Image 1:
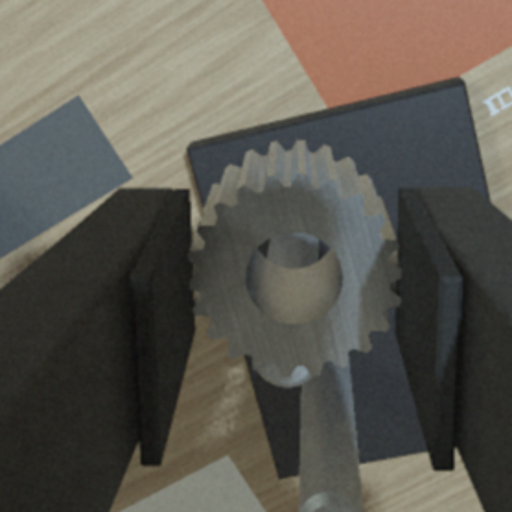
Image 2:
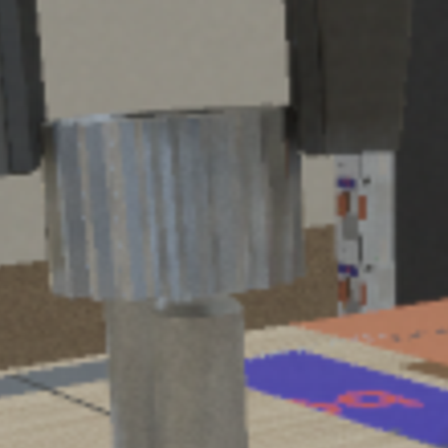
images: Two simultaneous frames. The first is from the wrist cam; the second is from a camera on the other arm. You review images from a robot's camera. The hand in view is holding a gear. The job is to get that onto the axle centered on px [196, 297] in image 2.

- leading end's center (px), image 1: [293, 229]
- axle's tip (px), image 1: [286, 359]
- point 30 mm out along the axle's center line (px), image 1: [279, 465]
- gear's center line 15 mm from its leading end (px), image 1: [293, 266]
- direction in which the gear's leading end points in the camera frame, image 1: [0.05, -0.21, 0.98]
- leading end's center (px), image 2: [179, 280]
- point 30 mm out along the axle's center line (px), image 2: [185, 66]
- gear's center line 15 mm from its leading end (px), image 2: [169, 150]
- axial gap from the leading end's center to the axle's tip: 6.8 mm
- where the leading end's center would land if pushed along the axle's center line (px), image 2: [181, 337]
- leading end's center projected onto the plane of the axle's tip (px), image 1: [294, 217]
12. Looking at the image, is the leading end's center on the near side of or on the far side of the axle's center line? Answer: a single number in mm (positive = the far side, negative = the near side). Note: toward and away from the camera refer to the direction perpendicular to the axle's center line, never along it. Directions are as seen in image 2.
-26.3
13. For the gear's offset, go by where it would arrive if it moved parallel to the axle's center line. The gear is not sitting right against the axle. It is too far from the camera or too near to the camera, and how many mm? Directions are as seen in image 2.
Too near to the camera, by 26.3 mm.
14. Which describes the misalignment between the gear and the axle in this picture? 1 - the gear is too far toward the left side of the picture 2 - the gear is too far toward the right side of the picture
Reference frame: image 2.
1
